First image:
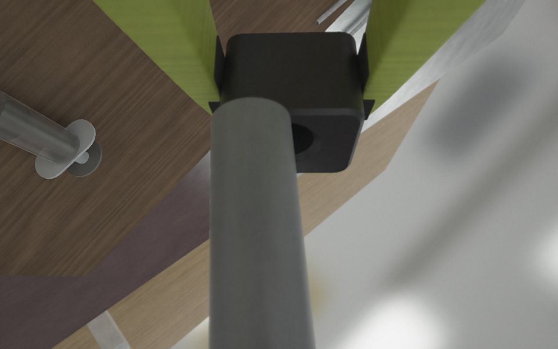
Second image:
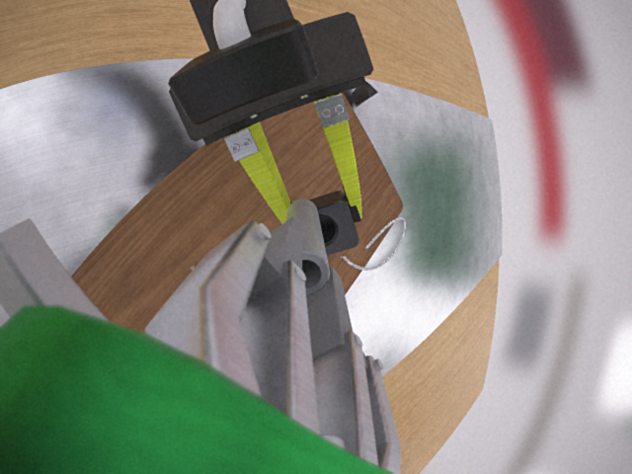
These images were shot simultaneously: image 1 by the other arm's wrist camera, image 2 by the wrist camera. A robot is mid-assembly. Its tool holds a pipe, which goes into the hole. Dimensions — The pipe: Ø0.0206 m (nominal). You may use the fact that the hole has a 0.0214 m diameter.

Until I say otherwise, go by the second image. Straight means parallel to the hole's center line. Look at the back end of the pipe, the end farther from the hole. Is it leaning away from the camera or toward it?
Toward it

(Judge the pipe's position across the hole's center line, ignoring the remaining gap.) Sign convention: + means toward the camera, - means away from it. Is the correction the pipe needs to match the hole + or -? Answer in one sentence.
The correction is -.

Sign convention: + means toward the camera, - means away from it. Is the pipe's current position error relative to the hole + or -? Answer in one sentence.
The error is +.

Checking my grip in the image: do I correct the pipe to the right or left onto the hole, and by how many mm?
Right, 14 mm

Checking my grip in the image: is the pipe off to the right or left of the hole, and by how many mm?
Left, 14 mm

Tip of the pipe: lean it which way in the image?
Right

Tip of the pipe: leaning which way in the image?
Left

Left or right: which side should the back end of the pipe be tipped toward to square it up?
Left
